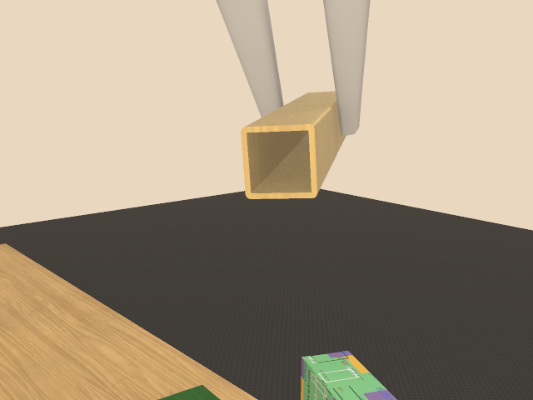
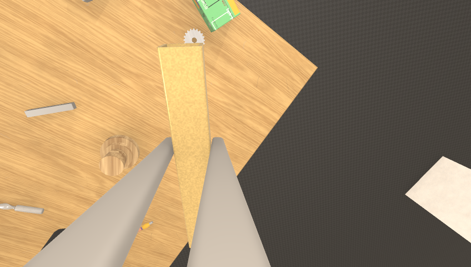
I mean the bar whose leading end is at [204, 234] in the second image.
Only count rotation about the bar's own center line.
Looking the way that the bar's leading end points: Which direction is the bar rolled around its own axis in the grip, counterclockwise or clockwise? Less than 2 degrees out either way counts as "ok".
counterclockwise
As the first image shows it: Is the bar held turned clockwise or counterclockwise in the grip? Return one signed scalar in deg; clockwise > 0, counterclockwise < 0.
6
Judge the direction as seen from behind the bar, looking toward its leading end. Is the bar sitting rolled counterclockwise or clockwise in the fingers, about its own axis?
counterclockwise
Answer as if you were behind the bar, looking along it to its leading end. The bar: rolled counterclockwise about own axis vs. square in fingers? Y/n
yes
